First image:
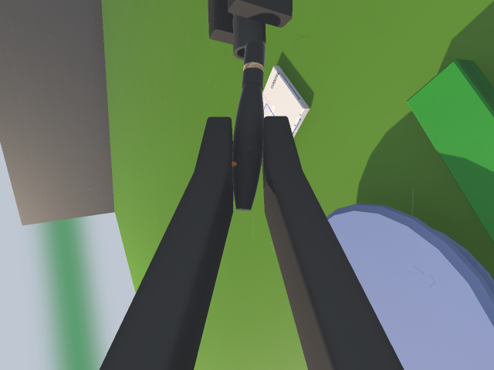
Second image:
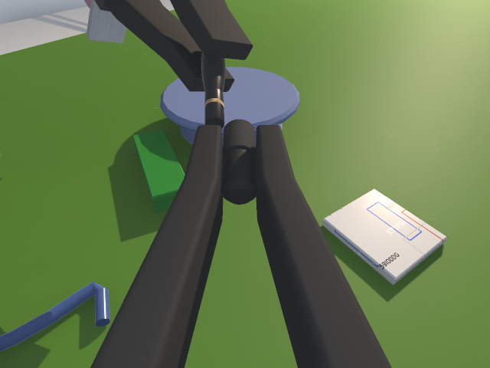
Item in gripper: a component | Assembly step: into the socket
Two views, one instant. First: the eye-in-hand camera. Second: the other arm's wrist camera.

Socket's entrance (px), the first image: (248, 53)
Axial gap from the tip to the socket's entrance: 2.1 mm
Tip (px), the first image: (255, 47)
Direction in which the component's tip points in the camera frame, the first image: [0.07, -0.98, 0.19]
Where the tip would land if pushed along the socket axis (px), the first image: (255, 41)

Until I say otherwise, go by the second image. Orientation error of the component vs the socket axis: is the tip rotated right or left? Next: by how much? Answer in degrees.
Right, 3°

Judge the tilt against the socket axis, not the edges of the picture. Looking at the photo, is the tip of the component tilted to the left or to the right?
To the right.
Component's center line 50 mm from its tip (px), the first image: (244, 192)

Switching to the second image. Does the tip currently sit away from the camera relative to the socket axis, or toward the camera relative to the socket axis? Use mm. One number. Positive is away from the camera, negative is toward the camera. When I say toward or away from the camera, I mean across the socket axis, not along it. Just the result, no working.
-1.1

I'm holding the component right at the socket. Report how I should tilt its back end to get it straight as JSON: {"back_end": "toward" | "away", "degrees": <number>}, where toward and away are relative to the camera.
{"back_end": "away", "degrees": 7}
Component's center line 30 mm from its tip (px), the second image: (213, 70)
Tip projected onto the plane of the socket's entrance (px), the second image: (214, 128)
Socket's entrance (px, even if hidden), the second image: (239, 131)
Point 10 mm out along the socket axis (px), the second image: (239, 114)
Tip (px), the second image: (214, 124)
